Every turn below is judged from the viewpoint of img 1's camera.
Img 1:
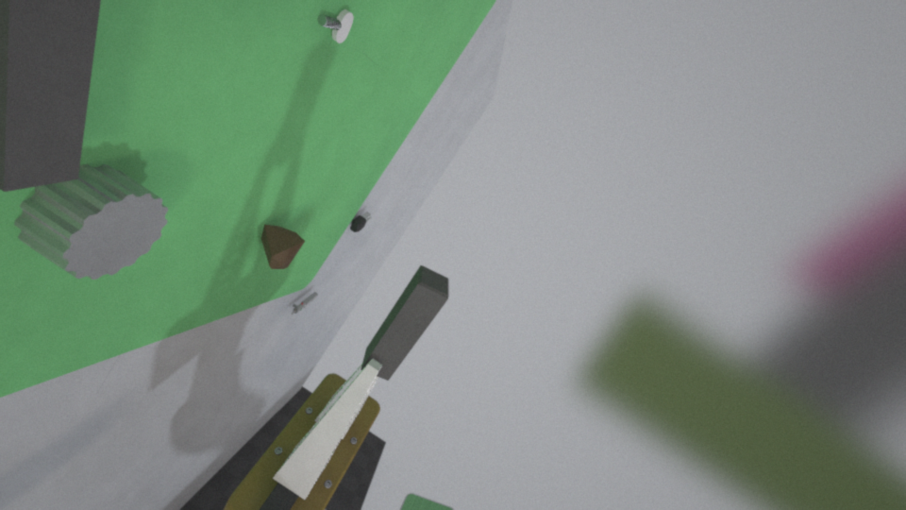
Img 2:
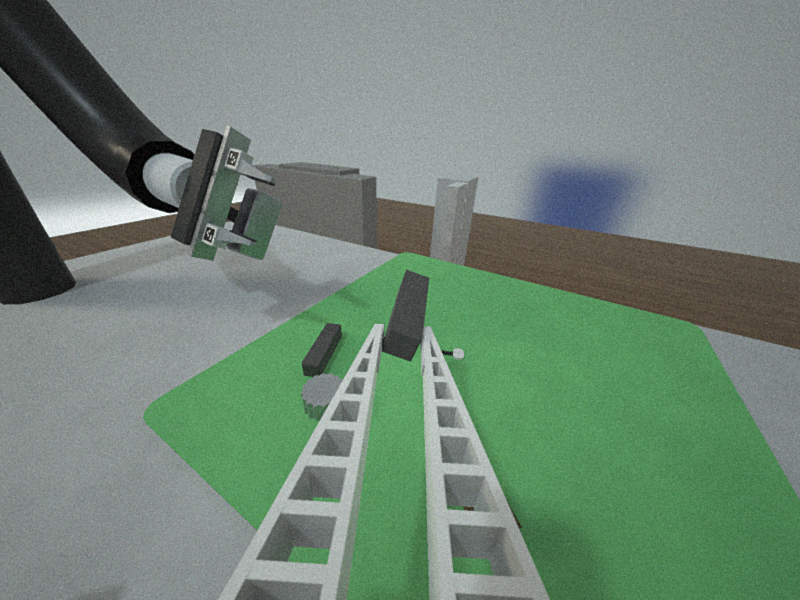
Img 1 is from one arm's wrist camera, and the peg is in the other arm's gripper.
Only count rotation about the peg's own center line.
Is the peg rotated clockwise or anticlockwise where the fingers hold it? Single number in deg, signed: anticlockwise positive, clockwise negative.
16
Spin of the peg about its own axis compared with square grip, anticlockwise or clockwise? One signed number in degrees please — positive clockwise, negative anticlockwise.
-16
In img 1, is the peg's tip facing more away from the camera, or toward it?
toward
